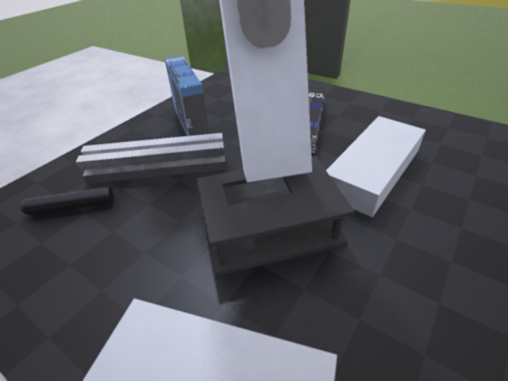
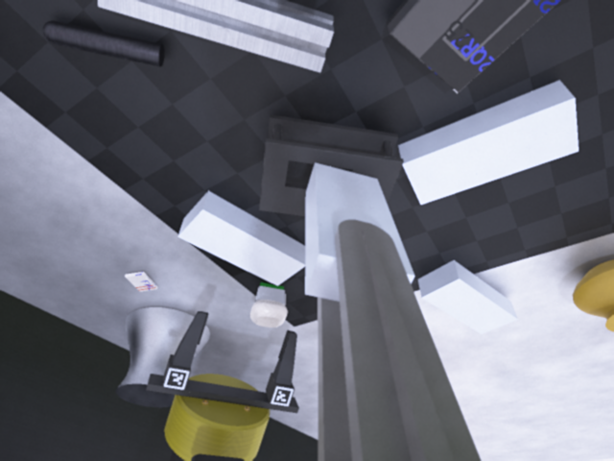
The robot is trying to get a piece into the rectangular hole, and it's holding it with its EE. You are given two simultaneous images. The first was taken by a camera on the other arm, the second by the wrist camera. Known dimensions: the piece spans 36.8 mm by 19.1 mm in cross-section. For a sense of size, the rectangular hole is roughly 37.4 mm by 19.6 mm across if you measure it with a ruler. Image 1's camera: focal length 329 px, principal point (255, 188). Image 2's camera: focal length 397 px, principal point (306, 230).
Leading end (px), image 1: (276, 170)
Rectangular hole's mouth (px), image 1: (256, 188)
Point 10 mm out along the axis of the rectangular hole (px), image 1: (256, 174)
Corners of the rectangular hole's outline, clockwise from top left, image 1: (221, 183), (281, 172), (292, 192), (228, 205)
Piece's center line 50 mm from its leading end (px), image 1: (267, 81)
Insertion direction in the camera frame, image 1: [0.03, 0.75, 0.66]
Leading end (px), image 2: (341, 186)
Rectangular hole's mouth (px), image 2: (318, 178)
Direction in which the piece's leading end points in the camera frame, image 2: [0.00, -0.51, 0.86]
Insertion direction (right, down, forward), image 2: [0.03, -0.73, 0.68]
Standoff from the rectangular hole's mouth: 7.6 mm
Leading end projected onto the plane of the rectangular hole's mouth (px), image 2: (340, 177)
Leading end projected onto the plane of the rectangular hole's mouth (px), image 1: (276, 181)

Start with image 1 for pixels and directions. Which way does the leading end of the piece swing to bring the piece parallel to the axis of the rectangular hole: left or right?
Left

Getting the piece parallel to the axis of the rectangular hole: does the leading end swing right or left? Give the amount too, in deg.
Left, 5°

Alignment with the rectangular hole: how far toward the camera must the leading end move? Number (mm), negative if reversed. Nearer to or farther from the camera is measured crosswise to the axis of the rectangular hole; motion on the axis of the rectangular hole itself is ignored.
6.4

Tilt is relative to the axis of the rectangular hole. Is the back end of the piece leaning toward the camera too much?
No

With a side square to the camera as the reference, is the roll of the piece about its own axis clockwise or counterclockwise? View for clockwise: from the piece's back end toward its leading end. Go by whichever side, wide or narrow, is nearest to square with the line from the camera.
Counterclockwise

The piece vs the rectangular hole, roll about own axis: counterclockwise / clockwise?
Clockwise

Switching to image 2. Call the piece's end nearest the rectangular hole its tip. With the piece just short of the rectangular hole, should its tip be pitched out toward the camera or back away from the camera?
Out toward the camera

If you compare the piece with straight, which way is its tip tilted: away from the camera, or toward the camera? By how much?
Away from the camera, 17 degrees

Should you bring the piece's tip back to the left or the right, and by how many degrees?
The right, 3°

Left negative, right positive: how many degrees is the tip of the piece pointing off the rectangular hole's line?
-3°
